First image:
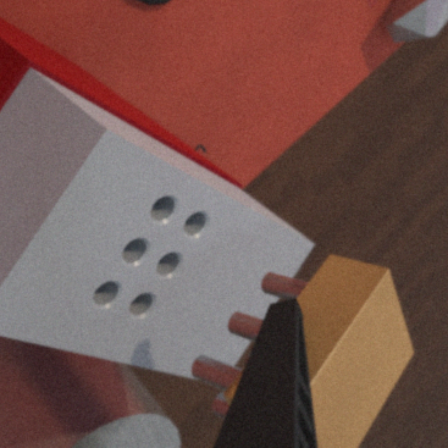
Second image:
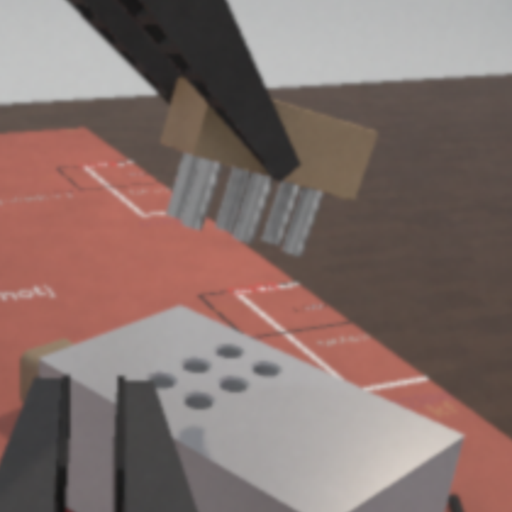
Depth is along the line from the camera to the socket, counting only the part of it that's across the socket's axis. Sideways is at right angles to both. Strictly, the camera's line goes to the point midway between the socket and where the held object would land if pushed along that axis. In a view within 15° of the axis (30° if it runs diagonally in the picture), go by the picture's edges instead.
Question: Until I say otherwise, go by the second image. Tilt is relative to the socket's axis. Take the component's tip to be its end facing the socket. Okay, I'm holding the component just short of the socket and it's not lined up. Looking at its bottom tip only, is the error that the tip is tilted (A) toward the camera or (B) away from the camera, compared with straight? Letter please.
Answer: A
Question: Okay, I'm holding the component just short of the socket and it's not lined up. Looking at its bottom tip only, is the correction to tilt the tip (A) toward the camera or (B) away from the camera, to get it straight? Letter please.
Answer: B
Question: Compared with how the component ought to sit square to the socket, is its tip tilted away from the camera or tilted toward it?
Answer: Toward it
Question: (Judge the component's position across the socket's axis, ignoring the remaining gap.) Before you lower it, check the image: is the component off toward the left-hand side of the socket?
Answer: No
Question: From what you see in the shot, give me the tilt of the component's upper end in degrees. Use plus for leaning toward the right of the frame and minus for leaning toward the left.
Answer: 12.0°
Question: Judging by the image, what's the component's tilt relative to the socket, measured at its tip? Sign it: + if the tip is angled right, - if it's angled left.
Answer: -12.0°
